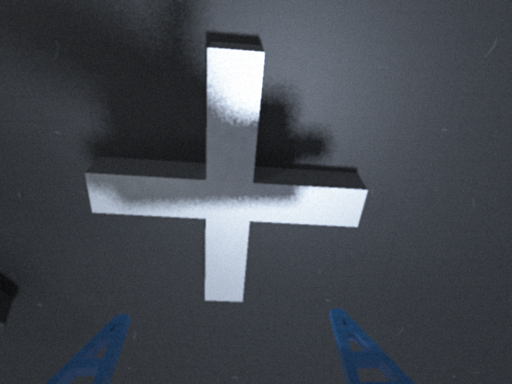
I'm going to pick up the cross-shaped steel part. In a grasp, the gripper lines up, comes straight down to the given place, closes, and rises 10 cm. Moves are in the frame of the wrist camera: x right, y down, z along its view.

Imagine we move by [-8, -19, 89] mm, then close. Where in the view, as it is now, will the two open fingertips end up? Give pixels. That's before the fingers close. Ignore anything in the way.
[166, 239] and [289, 236]

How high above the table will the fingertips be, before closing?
13 mm

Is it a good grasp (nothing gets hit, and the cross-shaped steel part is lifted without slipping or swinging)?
No
